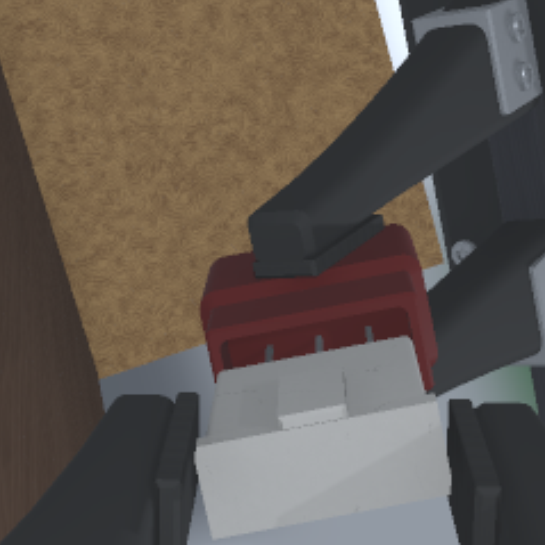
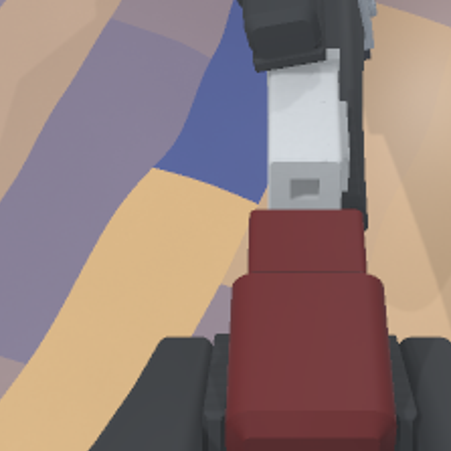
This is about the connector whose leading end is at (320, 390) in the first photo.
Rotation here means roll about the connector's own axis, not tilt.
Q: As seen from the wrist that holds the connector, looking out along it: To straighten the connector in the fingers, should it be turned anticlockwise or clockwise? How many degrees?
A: 13° clockwise
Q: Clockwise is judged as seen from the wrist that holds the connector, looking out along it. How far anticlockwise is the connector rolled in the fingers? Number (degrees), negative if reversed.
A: 13
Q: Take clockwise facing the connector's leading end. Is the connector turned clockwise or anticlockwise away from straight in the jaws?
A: clockwise
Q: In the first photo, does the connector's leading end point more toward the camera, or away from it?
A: away
